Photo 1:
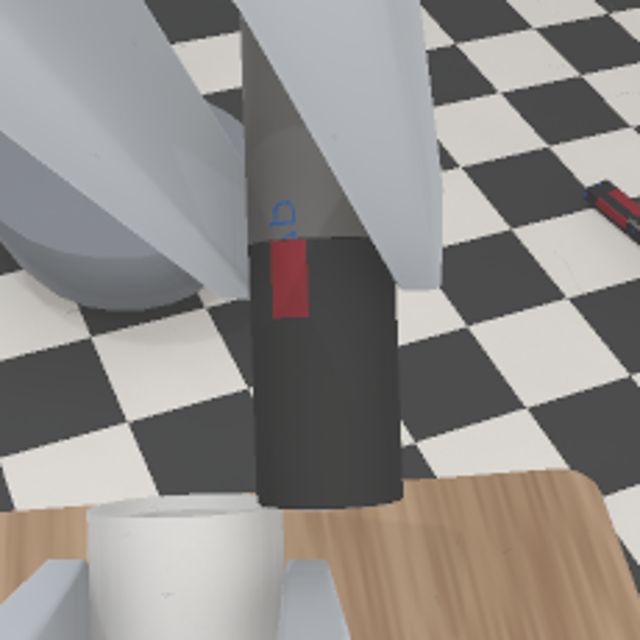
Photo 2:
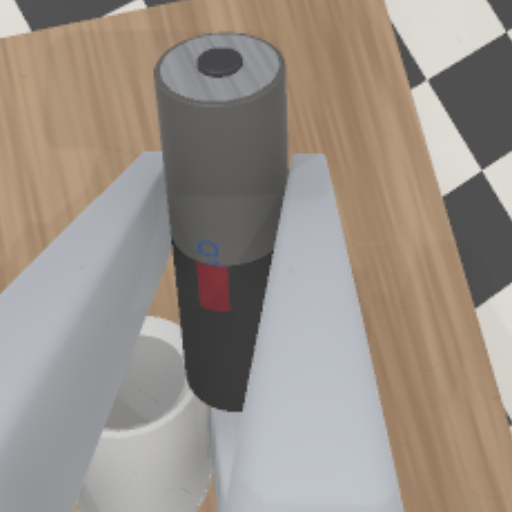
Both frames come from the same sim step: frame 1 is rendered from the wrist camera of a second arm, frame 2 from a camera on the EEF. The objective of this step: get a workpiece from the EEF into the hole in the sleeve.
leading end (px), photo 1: (330, 501)
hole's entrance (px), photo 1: (185, 505)
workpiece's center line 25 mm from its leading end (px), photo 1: (324, 327)
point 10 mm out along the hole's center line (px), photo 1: (182, 436)
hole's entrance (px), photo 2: (128, 372)
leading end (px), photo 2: (240, 366)
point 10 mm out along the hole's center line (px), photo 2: (123, 336)
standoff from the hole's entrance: 0.2 mm
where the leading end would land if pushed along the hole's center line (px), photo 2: (240, 366)
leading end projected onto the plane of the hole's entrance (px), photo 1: (330, 502)

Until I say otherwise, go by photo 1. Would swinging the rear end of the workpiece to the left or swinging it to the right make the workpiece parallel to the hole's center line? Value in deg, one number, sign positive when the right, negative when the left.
0

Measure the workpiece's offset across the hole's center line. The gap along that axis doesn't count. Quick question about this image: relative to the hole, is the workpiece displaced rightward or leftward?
It's displaced rightward.

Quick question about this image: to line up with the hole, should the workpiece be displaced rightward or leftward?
It should be displaced leftward.

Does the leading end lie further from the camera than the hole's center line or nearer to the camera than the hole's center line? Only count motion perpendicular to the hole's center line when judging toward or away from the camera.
nearer

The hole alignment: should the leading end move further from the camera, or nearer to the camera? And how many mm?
4.8 mm further
